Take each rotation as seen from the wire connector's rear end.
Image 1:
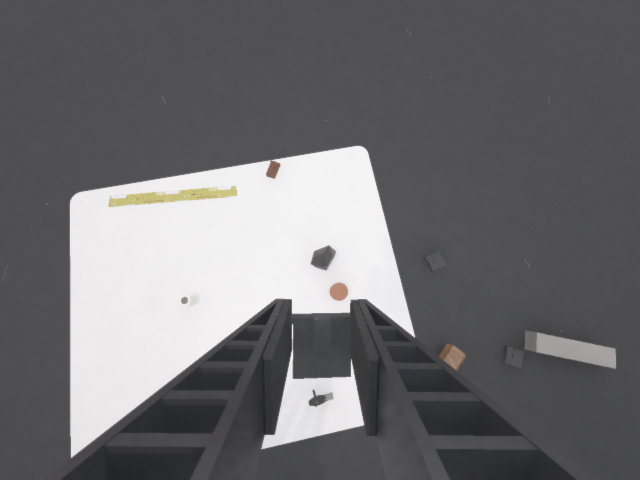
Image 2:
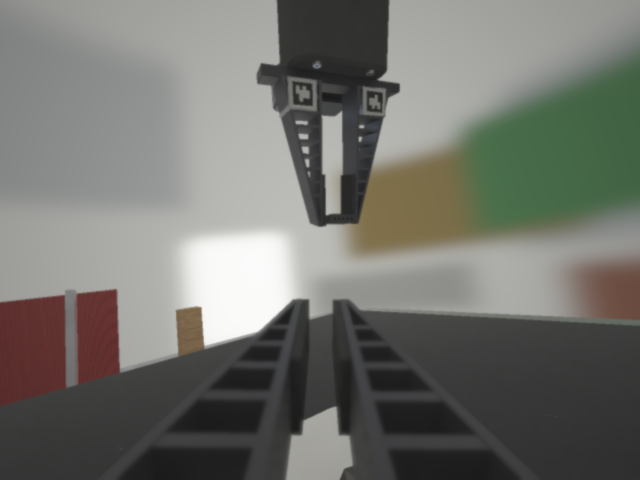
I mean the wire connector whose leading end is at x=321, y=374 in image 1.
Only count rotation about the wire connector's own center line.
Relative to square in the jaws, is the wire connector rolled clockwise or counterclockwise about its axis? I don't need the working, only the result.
Counterclockwise
